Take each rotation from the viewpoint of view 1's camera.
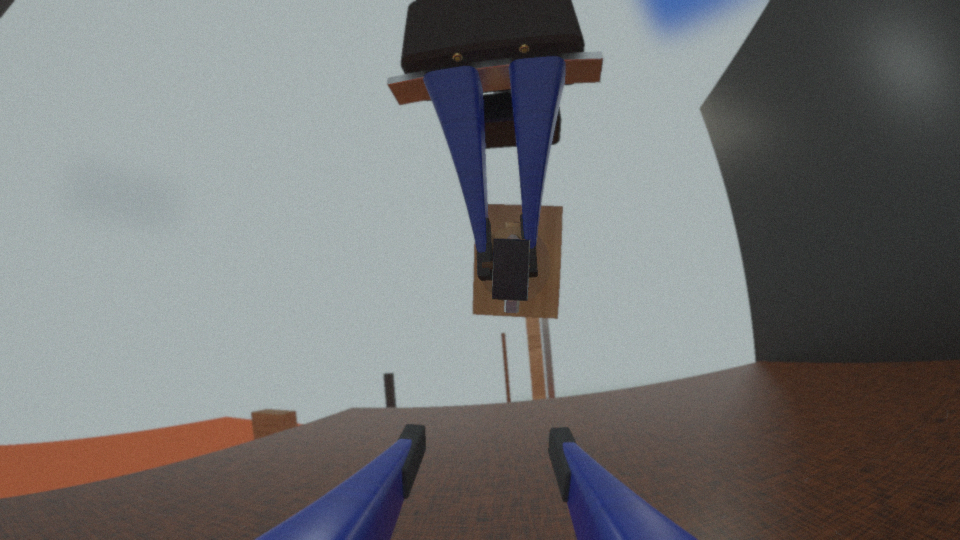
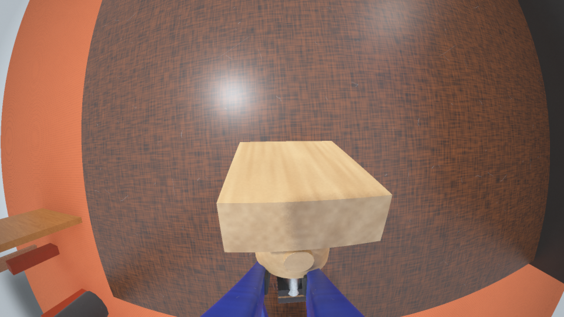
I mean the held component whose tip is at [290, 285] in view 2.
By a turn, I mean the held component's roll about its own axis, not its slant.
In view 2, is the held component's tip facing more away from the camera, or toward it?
away
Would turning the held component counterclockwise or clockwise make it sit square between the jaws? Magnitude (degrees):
counterclockwise, 6°
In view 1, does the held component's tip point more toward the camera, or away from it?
toward
